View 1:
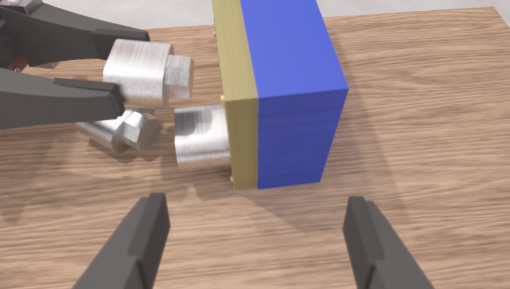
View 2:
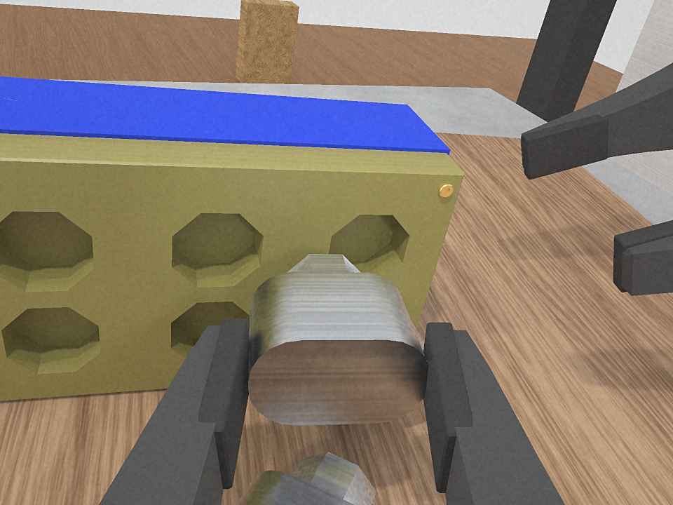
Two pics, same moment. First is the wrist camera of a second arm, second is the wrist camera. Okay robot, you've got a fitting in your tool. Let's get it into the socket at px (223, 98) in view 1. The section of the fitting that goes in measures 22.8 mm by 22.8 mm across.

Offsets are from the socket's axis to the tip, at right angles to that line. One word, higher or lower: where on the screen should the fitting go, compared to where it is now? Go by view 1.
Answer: lower
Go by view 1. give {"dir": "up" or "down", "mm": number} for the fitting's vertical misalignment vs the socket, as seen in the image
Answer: {"dir": "up", "mm": 12.8}
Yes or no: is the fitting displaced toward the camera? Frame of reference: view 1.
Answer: No
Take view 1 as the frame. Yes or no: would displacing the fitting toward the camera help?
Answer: Yes
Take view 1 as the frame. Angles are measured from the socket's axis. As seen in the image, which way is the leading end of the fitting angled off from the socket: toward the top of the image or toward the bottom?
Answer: bottom
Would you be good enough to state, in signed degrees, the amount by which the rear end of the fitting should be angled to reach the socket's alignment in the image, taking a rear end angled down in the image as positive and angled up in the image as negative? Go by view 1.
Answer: +11°
